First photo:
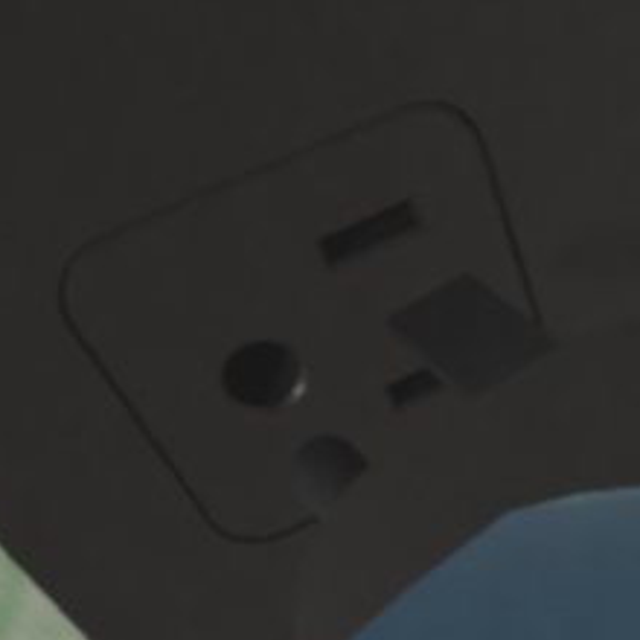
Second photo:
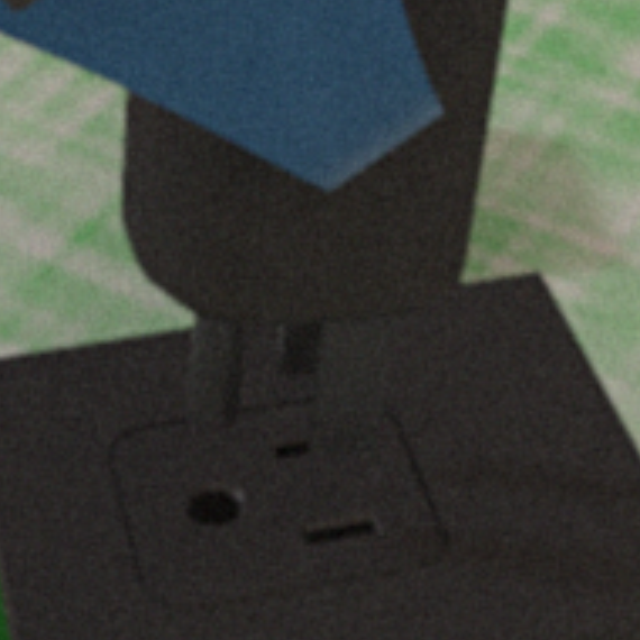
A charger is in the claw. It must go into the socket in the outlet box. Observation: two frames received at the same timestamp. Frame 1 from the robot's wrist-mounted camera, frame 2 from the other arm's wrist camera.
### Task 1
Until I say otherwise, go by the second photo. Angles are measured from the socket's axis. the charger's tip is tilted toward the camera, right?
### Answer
yes
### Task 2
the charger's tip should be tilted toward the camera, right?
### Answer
no
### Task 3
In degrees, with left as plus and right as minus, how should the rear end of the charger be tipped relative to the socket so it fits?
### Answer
+6°
